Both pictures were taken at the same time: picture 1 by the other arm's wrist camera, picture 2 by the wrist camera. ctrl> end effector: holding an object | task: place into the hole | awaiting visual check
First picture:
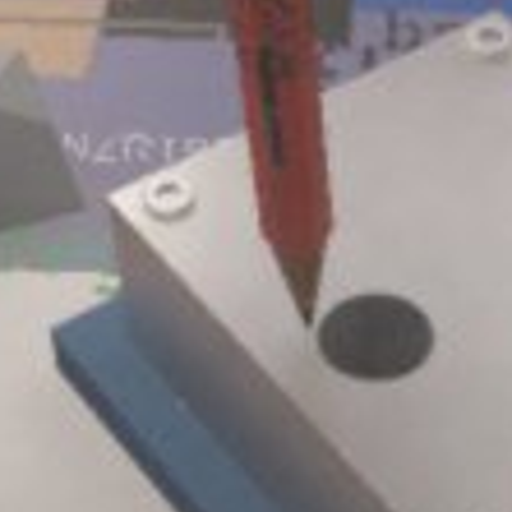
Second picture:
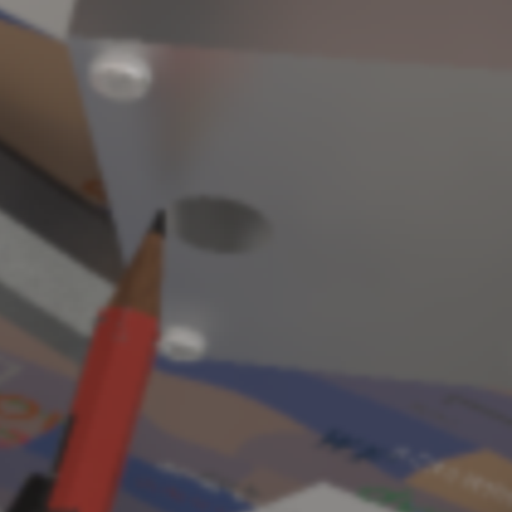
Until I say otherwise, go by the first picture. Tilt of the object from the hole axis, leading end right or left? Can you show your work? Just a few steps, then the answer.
Leading end at [308, 326]
30 mm back along its center line: [286, 141]
If it were straight, that would be at [301, 139]
The difference has a component of 14.7 px left
At about 9.43 px/mm, that's 14.7 / 9.43 = 1.6 mm
Its back end leans asin(1.6 / 30) = 3° that way, so its leading end points right
So: right
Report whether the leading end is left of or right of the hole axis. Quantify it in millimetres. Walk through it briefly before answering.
Leading end at [308, 326], hole at [375, 336]
Gap along the axis ≈ 1.4 mm
Pushed straight in, it lands at [308, 334]
Its miss has a component of 67.1 px left
Scale that way ≈ 8.51 px/mm
Offset = 67.1 / 8.51 = 7.9 mm
So: left, 7.9 mm
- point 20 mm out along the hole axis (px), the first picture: [375, 217]
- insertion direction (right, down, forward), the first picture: [-0.03, 0.63, 0.78]
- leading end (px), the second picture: [162, 210]
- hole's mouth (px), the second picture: [218, 225]
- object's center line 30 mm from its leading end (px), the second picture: [99, 428]
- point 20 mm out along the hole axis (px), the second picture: [188, 369]
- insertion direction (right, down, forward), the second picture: [0.24, -0.75, 0.62]
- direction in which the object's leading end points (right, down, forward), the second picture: [0.29, -0.73, 0.62]
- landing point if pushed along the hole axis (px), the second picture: [164, 200]
